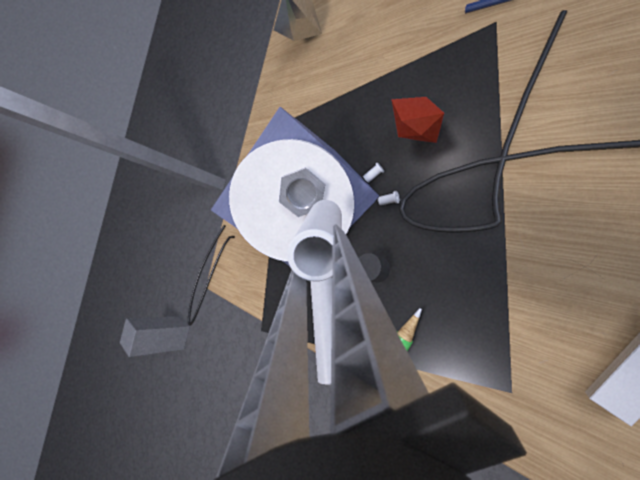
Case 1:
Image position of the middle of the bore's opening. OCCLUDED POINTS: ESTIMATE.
[301, 193]
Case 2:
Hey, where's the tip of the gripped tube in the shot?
[325, 215]
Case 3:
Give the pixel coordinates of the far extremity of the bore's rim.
[299, 207]
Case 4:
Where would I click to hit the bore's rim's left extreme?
[287, 191]
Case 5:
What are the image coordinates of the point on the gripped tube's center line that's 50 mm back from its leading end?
[322, 227]
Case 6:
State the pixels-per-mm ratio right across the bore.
0.8
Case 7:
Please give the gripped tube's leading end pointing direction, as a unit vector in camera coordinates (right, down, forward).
[0.08, -0.32, 0.94]
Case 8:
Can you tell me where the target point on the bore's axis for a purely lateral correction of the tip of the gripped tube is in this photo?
[297, 204]
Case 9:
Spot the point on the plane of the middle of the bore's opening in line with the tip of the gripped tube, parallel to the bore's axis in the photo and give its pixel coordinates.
[326, 204]
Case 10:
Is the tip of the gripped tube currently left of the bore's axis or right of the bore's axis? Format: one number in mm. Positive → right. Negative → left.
32
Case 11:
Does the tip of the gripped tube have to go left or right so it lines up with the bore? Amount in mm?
left, 32 mm
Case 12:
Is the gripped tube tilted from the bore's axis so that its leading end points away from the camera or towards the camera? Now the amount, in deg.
away, 7 deg
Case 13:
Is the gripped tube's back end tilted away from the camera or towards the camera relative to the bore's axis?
towards
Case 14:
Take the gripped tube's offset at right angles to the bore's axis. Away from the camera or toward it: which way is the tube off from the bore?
away
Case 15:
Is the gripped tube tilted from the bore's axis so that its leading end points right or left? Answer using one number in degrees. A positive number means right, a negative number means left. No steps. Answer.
4
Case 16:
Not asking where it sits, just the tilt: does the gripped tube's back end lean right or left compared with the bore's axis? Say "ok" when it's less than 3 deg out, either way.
left
